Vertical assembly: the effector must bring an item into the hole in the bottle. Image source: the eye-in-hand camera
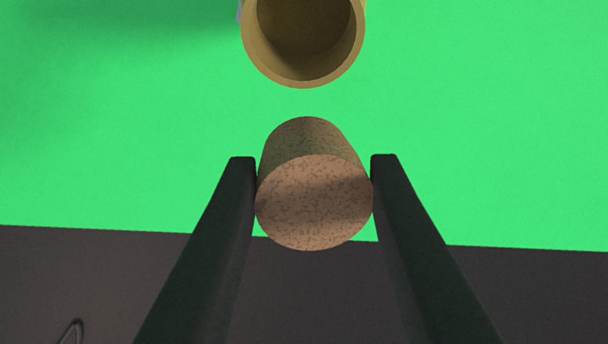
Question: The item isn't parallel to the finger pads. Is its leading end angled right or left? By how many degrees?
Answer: left, 6°
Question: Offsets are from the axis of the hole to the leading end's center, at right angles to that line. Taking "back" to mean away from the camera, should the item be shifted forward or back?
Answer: forward
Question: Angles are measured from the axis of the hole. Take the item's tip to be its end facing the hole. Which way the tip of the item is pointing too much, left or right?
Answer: It points too much to the left.
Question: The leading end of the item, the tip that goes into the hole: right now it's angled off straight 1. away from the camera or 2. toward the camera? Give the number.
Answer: 2
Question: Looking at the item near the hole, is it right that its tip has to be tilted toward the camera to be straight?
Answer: No
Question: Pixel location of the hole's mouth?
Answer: (302, 29)
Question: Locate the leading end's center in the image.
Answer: (305, 153)
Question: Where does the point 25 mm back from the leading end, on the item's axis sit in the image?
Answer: (314, 201)
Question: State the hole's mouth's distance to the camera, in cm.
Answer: 16.4 cm
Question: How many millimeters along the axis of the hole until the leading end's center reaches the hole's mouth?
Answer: Can't tell exactly when looking along the axis: probably 1 to 18 mm. A side view would settle it.
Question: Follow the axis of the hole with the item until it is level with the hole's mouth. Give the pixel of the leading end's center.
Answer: (305, 145)
